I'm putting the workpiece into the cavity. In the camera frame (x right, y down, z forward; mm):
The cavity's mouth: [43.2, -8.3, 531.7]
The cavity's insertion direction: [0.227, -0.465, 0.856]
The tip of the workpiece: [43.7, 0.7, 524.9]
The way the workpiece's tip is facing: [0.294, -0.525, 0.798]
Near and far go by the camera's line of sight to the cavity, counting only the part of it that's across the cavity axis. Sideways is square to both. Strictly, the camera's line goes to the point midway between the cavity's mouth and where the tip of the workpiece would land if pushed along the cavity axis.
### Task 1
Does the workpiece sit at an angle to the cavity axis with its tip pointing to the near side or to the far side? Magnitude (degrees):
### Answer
5° to the near side
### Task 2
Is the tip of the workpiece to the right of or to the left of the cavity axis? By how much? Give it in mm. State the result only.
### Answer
3.9 mm right
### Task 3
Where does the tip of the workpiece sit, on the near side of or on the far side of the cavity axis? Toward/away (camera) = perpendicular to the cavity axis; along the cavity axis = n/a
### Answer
Far side
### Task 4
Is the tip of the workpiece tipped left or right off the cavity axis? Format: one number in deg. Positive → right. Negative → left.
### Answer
3
